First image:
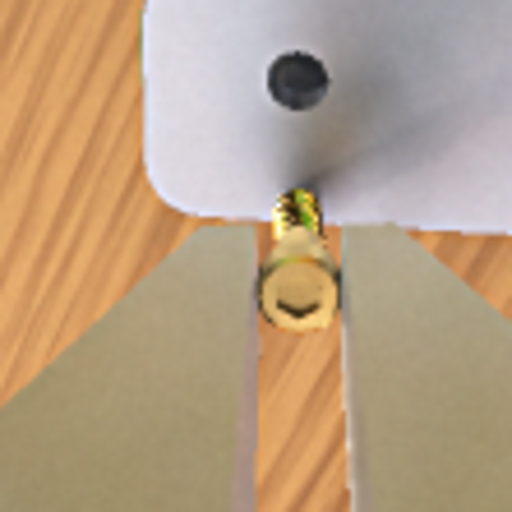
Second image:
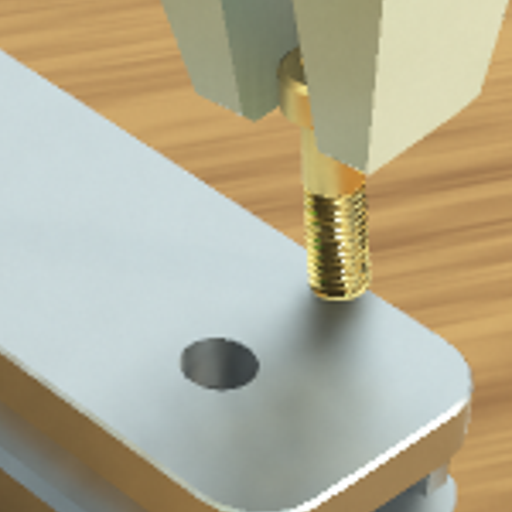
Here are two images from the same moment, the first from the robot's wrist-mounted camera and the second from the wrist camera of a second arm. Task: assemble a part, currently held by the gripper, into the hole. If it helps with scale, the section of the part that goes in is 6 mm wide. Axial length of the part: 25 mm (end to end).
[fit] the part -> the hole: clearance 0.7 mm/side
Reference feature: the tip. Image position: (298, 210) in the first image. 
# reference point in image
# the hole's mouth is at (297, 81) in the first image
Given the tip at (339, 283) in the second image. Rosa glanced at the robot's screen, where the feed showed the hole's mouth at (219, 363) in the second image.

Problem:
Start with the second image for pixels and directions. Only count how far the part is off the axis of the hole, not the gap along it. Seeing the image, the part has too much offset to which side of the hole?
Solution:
The right
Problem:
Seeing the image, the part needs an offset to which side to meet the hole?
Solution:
The left
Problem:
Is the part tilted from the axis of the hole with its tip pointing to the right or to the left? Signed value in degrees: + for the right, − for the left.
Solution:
8
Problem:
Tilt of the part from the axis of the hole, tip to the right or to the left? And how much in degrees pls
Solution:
8 degrees right
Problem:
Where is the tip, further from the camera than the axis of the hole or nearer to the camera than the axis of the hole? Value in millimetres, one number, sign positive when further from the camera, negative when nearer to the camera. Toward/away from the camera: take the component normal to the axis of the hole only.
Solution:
13
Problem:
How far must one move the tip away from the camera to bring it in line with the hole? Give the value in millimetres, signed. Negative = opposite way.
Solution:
-13
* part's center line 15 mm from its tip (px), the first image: (298, 259)
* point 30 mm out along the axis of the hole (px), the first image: (265, 187)
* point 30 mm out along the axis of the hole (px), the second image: (241, 98)
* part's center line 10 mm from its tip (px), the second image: (335, 198)
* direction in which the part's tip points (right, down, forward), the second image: [0.08, 0.77, 0.63]
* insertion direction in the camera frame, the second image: [-0.05, 0.76, 0.65]
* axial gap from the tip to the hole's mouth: 1 mm
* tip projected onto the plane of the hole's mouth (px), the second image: (339, 287)
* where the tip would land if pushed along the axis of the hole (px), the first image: (298, 208)
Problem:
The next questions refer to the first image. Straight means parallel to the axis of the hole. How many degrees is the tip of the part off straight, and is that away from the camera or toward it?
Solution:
6°, away from the camera
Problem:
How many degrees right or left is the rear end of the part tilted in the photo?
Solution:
5° right.
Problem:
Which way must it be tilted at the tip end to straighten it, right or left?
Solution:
right
